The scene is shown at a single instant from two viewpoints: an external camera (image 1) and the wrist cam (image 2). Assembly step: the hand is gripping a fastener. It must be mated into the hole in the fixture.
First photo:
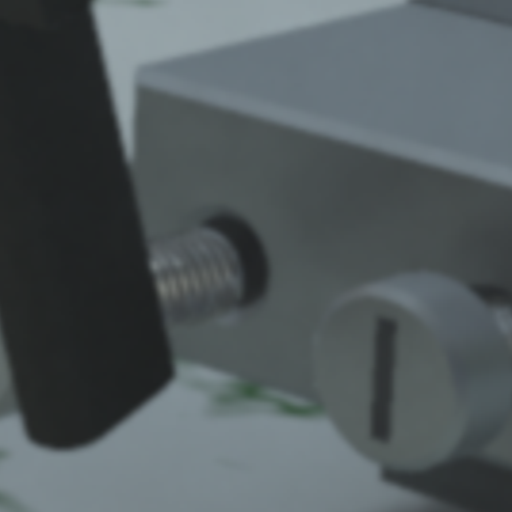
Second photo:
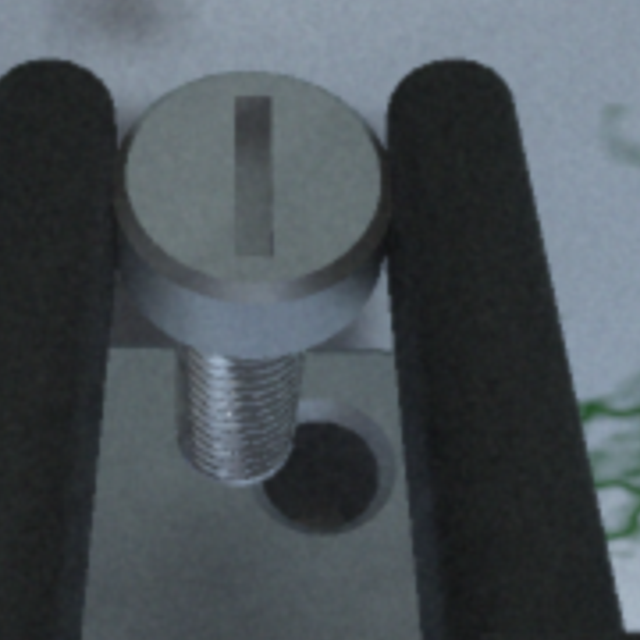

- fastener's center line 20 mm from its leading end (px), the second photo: (244, 308)
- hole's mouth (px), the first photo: (221, 264)
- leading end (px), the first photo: (208, 273)
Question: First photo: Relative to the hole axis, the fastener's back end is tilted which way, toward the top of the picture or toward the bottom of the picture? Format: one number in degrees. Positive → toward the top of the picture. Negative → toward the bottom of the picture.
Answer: 2
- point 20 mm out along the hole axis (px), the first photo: (93, 299)
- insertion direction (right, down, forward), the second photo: [-0.01, 0.62, 0.78]
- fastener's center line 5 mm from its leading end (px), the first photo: (175, 281)
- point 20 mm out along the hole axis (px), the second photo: (331, 347)
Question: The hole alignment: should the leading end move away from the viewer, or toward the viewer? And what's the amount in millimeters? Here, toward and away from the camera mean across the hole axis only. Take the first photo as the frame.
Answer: 8 mm away
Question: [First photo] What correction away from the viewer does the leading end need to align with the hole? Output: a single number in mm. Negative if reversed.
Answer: 8
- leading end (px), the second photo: (234, 434)
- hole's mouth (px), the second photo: (320, 466)
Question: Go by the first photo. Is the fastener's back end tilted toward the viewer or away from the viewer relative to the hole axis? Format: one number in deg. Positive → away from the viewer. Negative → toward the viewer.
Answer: 1
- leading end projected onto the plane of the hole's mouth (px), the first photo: (279, 254)
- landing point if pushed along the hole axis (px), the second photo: (233, 496)
